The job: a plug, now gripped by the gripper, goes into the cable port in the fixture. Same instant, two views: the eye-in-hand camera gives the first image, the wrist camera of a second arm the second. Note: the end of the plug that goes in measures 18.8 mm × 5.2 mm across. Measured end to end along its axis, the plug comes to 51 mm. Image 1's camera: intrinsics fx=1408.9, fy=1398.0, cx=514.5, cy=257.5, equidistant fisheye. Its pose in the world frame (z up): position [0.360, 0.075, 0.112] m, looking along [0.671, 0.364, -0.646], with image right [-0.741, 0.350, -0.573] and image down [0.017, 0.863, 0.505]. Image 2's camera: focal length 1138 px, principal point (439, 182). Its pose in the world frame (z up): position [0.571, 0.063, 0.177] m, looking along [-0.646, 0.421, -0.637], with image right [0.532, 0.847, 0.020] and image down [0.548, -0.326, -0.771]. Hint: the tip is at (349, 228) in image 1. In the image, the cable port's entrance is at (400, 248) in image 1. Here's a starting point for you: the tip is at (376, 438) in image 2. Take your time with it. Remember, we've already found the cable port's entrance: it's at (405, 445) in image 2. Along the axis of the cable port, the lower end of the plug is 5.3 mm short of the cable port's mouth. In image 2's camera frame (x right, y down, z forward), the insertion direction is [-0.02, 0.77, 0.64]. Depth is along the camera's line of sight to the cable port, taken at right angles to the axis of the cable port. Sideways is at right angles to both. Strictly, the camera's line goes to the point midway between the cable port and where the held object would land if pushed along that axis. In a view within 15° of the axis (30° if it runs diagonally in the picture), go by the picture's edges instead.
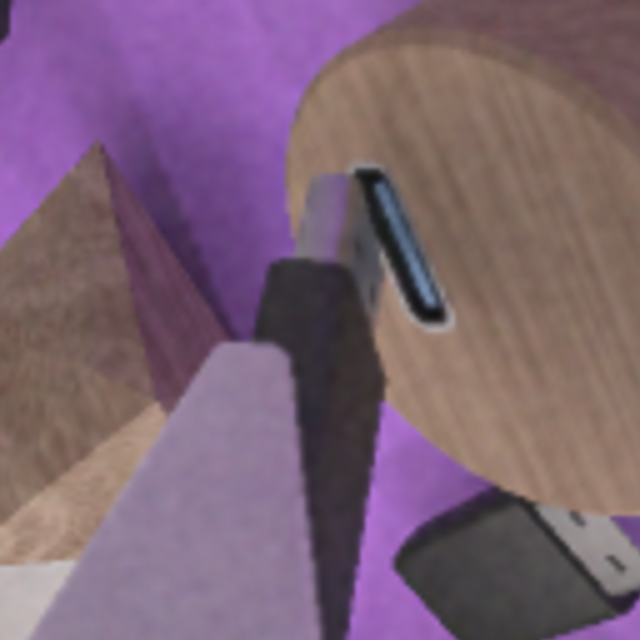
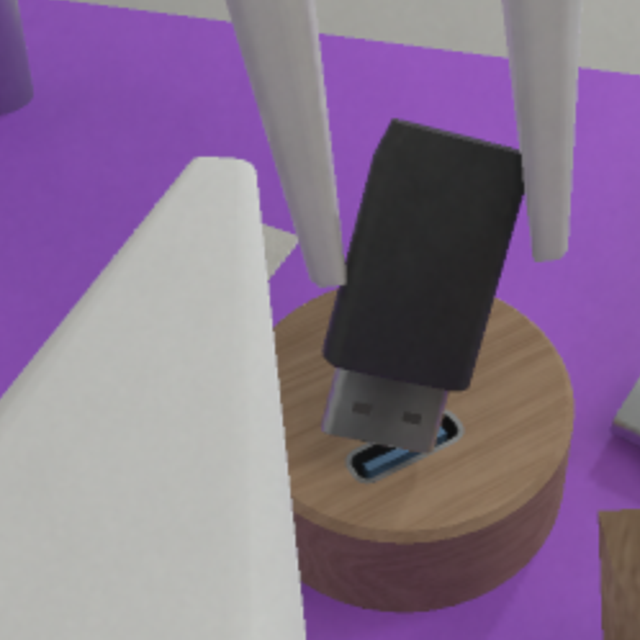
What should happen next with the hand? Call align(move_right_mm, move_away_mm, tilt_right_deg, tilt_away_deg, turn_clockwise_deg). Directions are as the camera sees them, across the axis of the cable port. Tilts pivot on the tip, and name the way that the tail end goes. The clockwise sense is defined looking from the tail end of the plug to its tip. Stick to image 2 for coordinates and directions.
align(4.7, 2.6, -15, -31, -27)

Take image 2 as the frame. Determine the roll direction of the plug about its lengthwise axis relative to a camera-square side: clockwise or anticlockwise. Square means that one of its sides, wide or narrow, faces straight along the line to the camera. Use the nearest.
anticlockwise

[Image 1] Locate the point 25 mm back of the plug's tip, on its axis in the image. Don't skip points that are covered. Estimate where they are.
(308, 444)

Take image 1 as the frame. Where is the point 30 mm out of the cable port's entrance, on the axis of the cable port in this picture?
(202, 406)

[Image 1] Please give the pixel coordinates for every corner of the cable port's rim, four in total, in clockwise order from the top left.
(347, 169), (384, 166), (453, 325), (415, 324)

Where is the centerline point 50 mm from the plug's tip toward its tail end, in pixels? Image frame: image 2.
(457, 143)

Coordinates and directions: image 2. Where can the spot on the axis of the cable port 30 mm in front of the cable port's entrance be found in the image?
(405, 321)

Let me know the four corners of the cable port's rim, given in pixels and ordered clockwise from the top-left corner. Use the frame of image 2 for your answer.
(346, 458), (445, 410), (463, 433), (363, 483)

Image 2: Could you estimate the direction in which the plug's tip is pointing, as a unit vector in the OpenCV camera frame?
[-0.26, 0.96, 0.14]

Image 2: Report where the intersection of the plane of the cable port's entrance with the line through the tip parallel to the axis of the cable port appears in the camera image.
(377, 458)

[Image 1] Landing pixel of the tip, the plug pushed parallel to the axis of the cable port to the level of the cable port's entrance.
(381, 203)

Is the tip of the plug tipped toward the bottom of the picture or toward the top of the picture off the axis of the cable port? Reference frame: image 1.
up

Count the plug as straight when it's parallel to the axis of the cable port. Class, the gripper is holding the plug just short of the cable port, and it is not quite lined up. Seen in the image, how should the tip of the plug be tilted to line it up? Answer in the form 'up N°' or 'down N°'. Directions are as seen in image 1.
down 33°

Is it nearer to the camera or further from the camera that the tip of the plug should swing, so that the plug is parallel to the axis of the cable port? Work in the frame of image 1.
nearer
